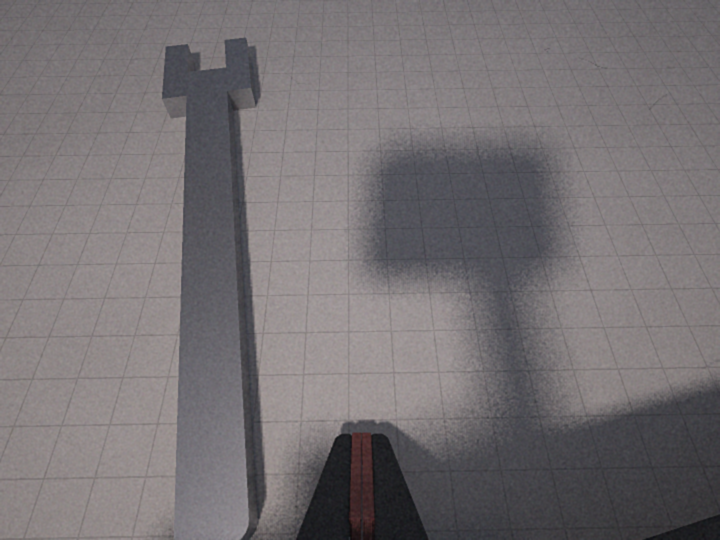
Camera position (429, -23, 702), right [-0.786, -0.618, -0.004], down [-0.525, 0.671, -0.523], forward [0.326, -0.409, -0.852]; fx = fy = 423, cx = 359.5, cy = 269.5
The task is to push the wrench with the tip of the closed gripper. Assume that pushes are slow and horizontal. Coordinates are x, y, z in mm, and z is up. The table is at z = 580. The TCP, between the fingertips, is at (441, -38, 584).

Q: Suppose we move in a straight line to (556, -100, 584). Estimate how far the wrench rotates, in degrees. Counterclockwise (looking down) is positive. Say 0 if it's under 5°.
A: 0
